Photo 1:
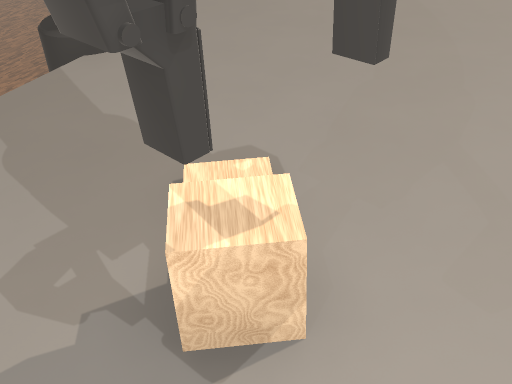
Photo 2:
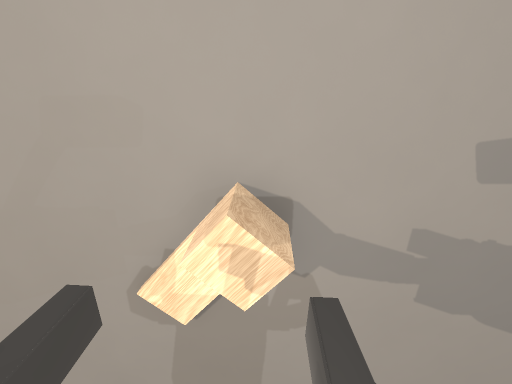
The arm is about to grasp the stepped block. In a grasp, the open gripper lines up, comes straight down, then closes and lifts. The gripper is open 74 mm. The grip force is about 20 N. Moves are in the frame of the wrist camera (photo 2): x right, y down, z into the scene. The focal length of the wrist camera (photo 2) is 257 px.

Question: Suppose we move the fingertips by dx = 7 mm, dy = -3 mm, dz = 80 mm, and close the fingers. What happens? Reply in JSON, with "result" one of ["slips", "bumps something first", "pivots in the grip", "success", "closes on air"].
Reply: {"result": "success"}

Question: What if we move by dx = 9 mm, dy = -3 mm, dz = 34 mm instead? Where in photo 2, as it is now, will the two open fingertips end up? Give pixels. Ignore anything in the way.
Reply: (159, 268) and (312, 275)

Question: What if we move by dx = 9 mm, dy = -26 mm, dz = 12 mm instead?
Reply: (138, 227) and (323, 234)

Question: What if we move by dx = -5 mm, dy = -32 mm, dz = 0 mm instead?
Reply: (83, 214) and (292, 223)
